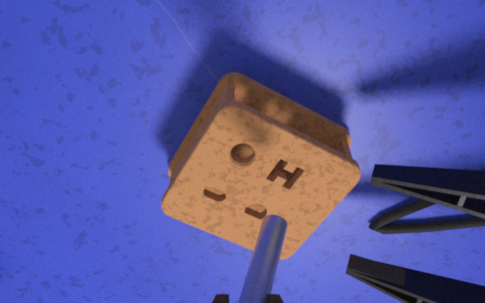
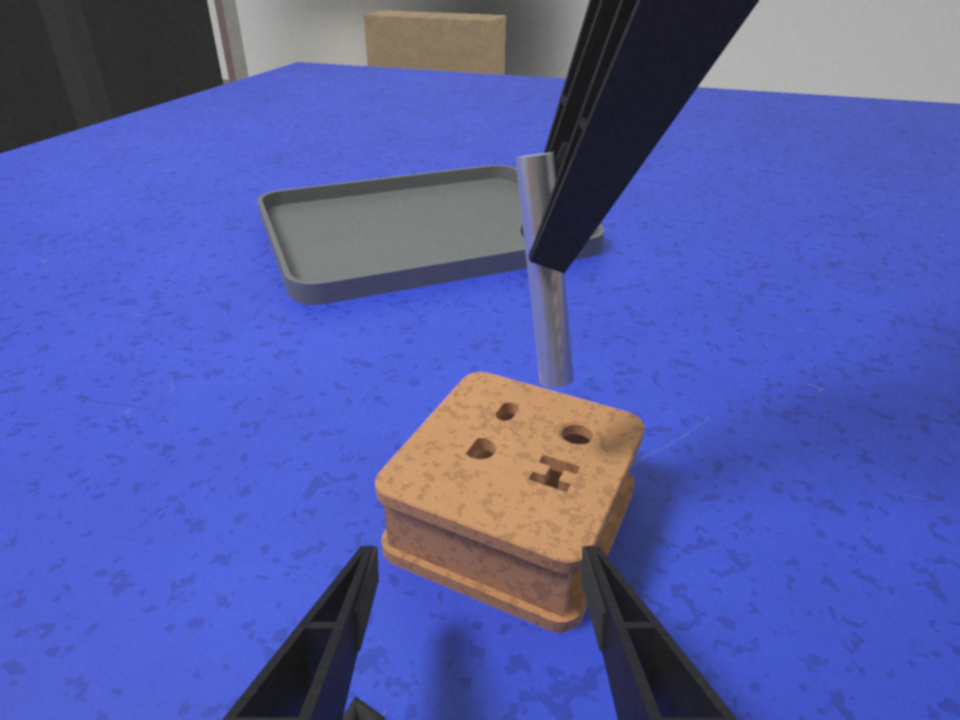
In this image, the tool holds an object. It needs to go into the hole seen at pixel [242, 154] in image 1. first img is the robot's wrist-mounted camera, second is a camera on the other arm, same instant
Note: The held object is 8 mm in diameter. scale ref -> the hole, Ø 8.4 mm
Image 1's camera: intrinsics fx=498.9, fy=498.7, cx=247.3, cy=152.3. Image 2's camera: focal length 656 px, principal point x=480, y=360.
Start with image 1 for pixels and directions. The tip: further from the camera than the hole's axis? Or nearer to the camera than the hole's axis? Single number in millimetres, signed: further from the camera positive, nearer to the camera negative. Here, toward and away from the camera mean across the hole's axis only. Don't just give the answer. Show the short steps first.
Image 1: tip at x=275, y=223, hole at x=242, y=154
Image 2: tip at x=557, y=380, hole at x=577, y=432
Let g be the gap along the axis, d the offset away from image 1's camera, and s the offset to the right in image 1
s ≈ 10.1 mm
In image 1 it looks 21.5 mm out along the axis: 0.58 g + 0.81 d - 0.04 s = 21.5
In image 2 it looks 11.3 mm out along the axis: 0.78 g - 0.18 d - 0.6 s = 11.3
Solving: g = 24.5 mm, d = 9.5 mm
Answer: 9.5
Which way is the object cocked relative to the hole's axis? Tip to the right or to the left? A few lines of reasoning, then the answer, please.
Tip at x=275, y=223
20 mm back along its center line: x=260, y=275
If it were straight, that would be at x=278, y=272
The difference has a component of 17.4 px to the left
At about 3.51 px/mm, that's 17.4 / 3.51 = 5.0 mm
Its tail end leans asin(5.0 / 20) = 14° that way, so its tip points to the right
Answer: right
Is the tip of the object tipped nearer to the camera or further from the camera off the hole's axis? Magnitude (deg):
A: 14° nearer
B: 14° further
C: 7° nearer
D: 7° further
C
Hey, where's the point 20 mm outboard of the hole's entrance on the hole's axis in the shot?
x=242, y=191
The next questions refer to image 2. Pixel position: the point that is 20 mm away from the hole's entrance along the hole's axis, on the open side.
x=584, y=370
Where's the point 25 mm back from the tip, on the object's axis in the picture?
x=546, y=276
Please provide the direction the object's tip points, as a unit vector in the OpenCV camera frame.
[0.13, 0.93, 0.33]
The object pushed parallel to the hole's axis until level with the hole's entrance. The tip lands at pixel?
x=550, y=460
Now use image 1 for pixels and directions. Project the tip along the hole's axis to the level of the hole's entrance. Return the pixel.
x=271, y=175
